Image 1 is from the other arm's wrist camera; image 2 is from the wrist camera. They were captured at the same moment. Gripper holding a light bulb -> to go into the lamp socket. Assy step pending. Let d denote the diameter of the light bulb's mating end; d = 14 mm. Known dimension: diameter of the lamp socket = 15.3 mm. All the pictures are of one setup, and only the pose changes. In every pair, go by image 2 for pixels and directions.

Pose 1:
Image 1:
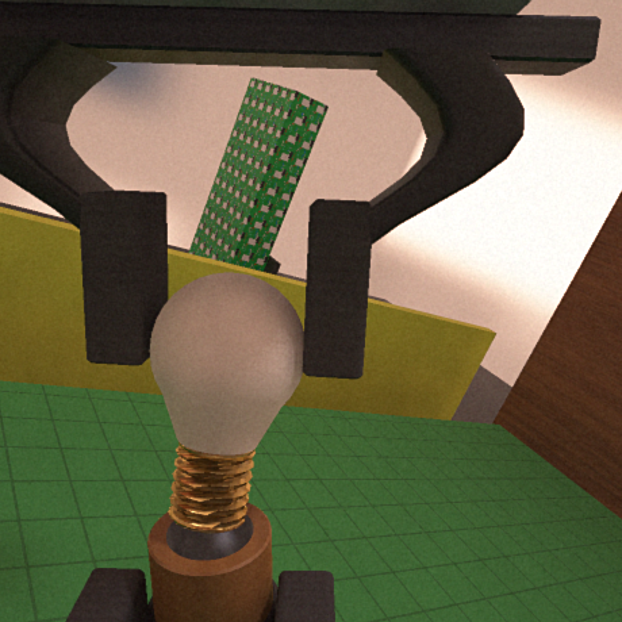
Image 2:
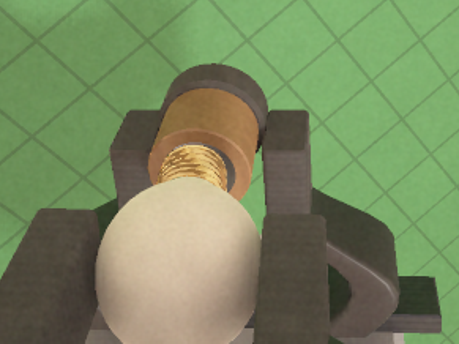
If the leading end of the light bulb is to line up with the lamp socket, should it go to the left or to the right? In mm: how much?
Right, 1.1 mm

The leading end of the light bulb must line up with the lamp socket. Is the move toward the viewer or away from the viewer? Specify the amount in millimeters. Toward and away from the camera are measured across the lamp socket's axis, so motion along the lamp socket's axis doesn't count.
Away, 1.1 mm

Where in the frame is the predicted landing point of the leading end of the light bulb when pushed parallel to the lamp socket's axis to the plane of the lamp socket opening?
(195,167)

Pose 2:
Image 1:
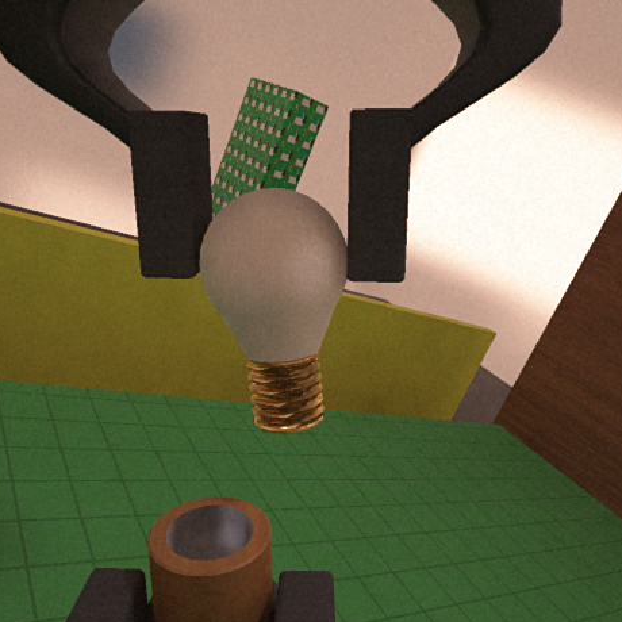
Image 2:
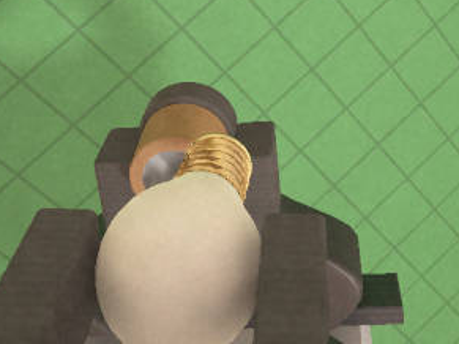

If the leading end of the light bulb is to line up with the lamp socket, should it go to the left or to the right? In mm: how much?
Left, 8.3 mm

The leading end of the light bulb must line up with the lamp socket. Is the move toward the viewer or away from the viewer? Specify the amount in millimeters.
Away, 17.9 mm

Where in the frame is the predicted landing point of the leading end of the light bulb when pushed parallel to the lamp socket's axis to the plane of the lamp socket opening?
(226,122)

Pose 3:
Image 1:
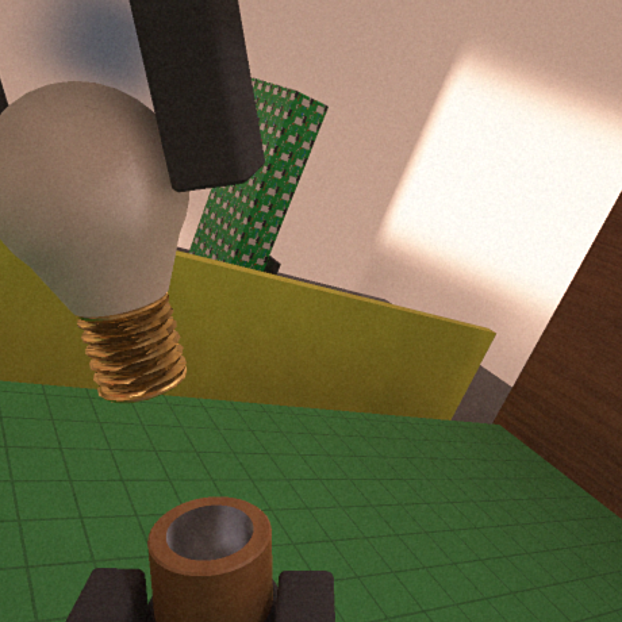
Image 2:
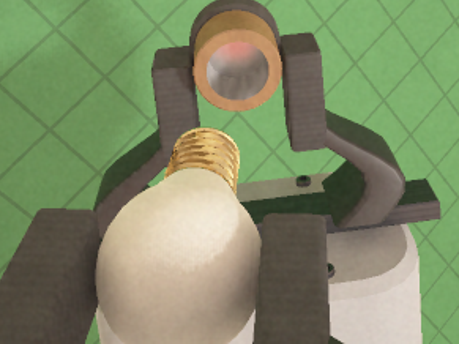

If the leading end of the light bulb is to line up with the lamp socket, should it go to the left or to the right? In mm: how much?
Right, 7.7 mm

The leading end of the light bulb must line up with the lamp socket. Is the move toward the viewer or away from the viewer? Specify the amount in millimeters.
Toward, 4.7 mm

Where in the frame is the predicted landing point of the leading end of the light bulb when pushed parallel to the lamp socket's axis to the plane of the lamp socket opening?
(207,91)

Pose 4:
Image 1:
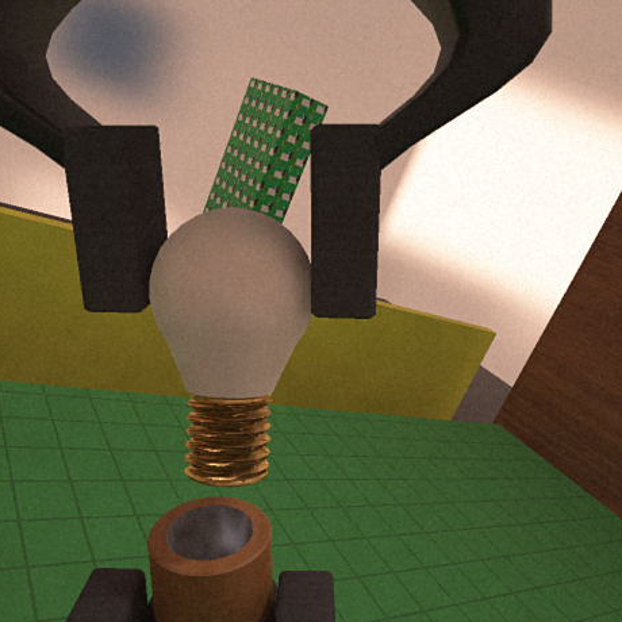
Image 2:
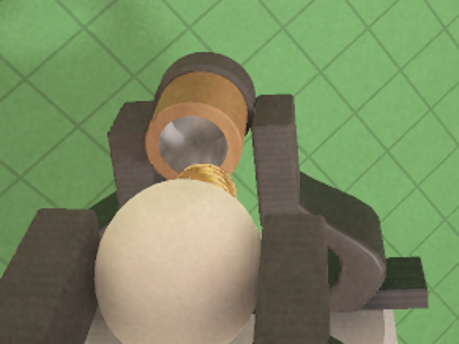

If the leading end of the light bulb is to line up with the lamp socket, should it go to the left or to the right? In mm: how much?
Left, 4.7 mm

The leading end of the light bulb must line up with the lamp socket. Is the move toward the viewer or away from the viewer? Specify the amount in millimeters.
Toward, 1.7 mm

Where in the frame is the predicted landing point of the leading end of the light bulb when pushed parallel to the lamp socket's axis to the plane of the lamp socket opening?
(212,158)
